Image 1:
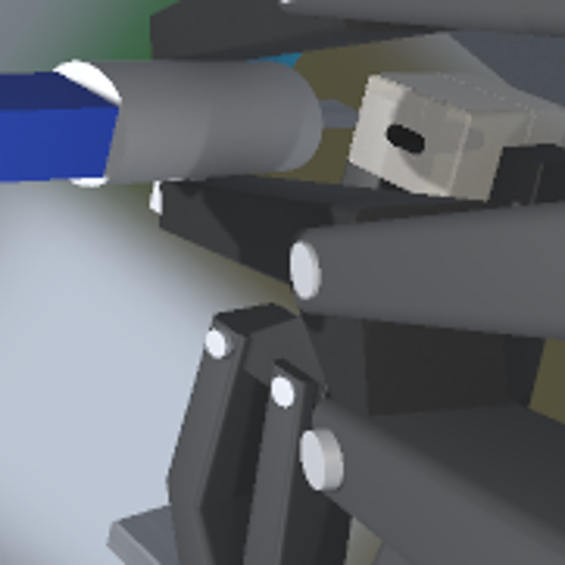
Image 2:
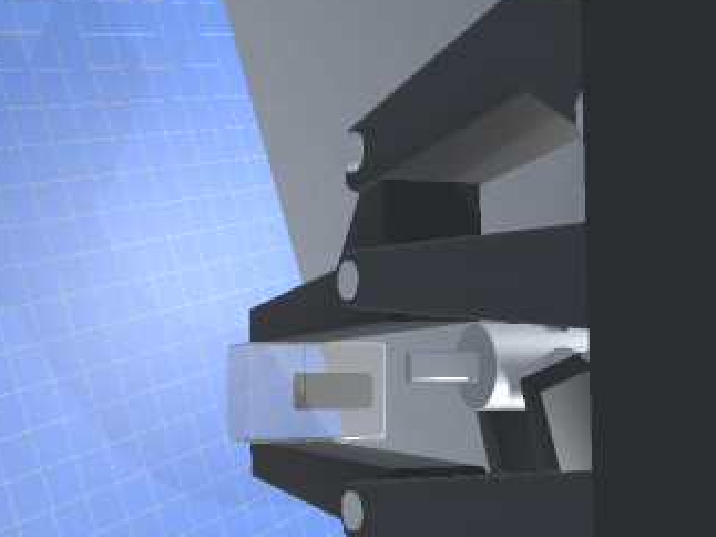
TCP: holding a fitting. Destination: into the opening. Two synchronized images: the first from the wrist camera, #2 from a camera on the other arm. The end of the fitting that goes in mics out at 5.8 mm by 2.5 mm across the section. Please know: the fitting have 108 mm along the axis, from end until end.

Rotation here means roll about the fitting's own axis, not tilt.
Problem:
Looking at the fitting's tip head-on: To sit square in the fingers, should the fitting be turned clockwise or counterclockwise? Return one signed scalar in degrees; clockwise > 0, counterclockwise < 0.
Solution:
22.6

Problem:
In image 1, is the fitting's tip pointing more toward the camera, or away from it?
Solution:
Away

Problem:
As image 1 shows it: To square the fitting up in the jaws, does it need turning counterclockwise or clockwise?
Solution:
Counterclockwise
